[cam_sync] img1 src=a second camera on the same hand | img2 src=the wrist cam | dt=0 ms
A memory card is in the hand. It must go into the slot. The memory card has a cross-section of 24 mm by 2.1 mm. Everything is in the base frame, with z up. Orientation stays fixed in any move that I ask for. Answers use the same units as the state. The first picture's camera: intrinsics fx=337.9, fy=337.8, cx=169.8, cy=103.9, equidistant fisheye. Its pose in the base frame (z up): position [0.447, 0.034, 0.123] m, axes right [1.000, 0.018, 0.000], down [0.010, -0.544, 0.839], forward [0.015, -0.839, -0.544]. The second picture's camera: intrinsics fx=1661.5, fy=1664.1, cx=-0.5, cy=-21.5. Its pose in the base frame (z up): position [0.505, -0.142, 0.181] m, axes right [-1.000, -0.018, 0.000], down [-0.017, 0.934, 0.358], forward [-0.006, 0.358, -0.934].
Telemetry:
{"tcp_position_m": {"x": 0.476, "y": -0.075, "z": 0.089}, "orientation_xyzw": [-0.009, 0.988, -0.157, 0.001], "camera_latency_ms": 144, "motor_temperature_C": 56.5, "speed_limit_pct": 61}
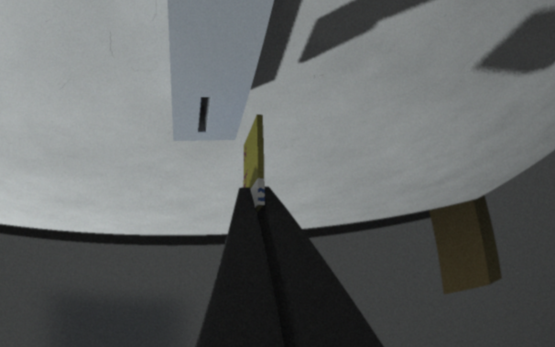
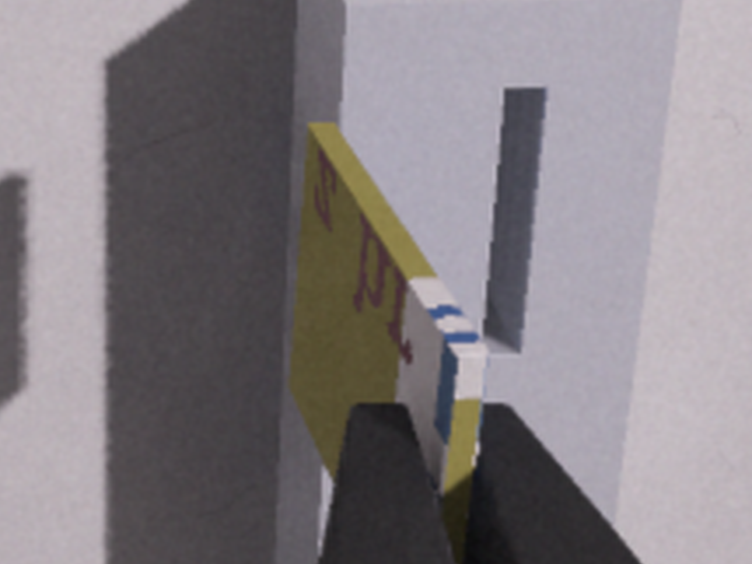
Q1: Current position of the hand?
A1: {"x": 0.476, "y": -0.075, "z": 0.089}

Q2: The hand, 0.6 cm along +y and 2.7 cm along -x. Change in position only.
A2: {"x": -0.027, "y": 0.006, "z": 0.000}
